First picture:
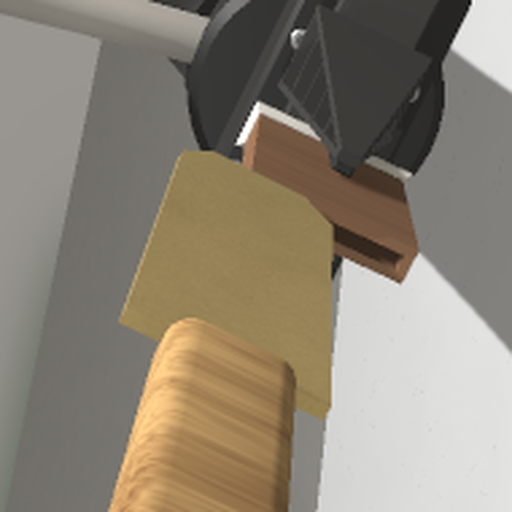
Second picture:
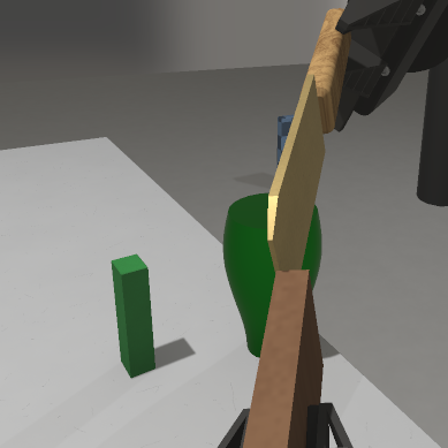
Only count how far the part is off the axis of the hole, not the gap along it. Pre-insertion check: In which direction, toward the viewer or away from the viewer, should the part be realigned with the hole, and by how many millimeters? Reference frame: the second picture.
Away from the viewer, 14 mm
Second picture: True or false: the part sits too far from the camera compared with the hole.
False
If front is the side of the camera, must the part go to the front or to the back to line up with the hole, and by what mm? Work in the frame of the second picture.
To the back, 14 mm.
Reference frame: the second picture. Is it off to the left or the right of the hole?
left
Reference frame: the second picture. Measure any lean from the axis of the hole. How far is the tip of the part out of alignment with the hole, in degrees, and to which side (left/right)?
3 degrees, left
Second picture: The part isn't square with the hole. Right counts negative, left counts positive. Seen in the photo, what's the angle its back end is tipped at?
-3°
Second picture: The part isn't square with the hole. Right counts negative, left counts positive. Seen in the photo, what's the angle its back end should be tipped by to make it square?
3°
